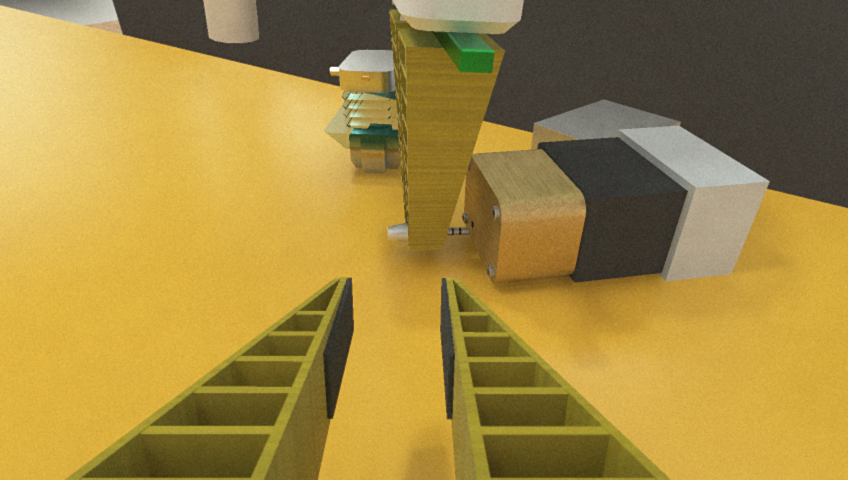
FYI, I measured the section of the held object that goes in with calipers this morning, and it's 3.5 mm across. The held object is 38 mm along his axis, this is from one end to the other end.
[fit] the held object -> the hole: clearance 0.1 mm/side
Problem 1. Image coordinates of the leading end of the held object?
(469, 231)
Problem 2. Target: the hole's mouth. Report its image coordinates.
(472, 224)
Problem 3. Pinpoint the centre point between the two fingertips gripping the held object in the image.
(423, 239)
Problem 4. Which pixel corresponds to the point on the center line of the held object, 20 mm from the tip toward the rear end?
(427, 232)
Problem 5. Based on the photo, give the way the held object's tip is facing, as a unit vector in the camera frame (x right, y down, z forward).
[0.99, -0.03, 0.14]
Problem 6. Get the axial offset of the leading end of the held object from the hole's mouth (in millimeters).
2.0
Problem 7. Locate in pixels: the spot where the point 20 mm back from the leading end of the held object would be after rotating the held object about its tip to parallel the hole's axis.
(427, 234)
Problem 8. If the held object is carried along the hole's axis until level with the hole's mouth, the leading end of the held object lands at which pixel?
(473, 230)
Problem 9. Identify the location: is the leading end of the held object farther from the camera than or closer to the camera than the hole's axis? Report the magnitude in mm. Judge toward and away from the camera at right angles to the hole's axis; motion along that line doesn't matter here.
1.2 mm closer
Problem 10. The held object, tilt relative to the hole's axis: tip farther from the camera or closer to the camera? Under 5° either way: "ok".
ok
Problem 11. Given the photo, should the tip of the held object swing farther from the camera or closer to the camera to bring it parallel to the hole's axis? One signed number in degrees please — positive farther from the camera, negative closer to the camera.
0.3
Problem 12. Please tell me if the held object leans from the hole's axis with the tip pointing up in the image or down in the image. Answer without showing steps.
down
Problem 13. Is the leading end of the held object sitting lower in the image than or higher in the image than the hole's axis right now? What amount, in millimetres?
2.9 mm lower
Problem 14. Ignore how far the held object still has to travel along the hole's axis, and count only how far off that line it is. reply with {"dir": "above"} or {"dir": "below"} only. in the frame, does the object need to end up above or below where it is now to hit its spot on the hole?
{"dir": "above"}
